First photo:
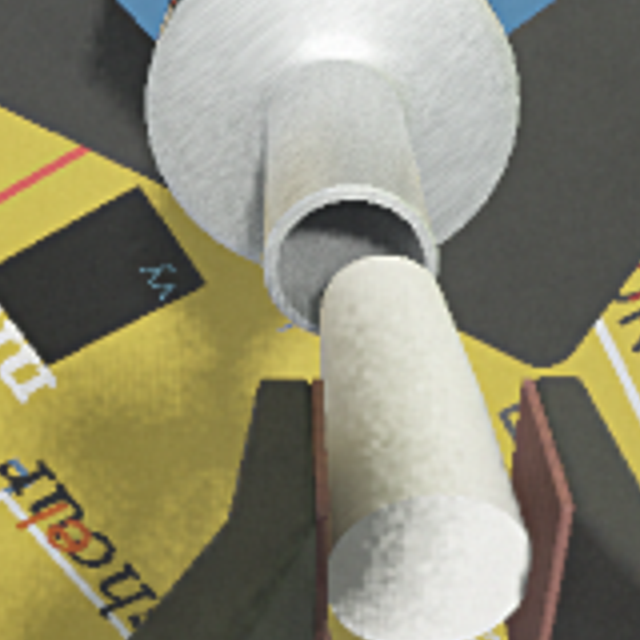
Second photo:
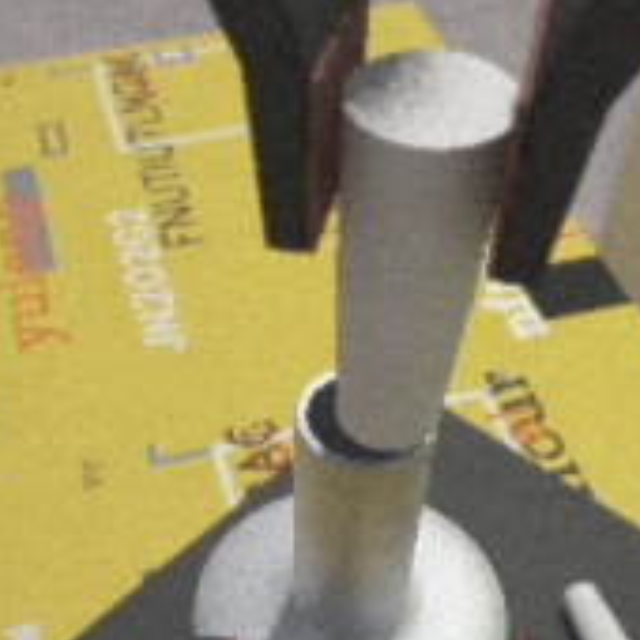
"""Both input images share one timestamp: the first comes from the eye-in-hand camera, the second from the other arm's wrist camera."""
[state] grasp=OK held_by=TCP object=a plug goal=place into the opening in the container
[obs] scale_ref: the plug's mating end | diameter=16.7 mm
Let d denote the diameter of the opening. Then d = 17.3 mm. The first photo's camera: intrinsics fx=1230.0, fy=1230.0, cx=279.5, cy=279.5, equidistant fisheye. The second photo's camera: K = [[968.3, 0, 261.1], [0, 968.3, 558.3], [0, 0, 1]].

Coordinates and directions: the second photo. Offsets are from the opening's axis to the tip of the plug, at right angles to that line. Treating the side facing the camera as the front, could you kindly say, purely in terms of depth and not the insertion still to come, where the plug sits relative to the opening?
In front of it

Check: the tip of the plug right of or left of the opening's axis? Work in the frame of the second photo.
right

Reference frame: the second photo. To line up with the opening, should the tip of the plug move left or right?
left

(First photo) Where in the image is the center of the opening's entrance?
(351, 267)

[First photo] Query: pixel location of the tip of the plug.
(381, 309)

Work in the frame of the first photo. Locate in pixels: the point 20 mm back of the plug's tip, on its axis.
(400, 409)

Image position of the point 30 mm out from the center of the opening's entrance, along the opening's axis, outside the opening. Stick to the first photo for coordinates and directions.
(366, 415)

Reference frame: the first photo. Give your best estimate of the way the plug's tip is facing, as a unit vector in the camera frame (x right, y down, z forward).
[-0.02, -0.48, 0.88]

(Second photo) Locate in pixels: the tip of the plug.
(387, 411)

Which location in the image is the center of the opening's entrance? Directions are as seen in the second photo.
(365, 414)

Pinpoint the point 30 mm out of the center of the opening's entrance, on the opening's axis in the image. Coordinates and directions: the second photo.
(381, 235)

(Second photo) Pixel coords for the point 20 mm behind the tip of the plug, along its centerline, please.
(403, 295)

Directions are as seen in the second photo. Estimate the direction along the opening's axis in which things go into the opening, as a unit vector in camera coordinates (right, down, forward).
[0.03, 0.58, 0.82]

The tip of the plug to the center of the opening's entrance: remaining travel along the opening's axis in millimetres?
4 mm

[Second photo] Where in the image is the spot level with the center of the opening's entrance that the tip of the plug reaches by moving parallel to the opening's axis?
(384, 434)

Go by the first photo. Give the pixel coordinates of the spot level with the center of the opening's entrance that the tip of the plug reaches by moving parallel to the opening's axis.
(379, 290)
